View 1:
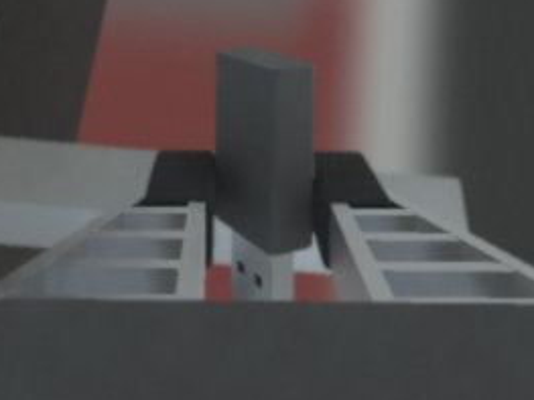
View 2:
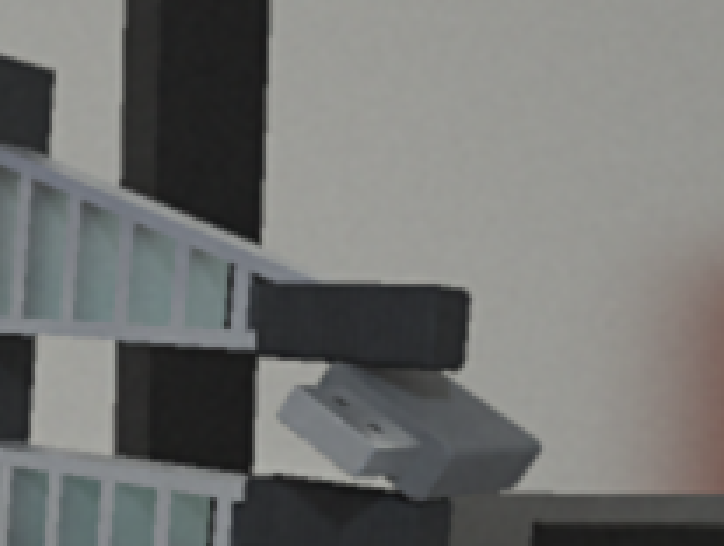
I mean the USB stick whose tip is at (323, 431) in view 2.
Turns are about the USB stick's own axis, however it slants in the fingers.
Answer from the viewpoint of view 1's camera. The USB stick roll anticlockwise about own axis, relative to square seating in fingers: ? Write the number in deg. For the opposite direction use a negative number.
30
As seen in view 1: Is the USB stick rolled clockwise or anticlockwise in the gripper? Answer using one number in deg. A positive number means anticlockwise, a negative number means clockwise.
30
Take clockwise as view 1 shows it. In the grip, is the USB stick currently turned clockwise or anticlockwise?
anticlockwise
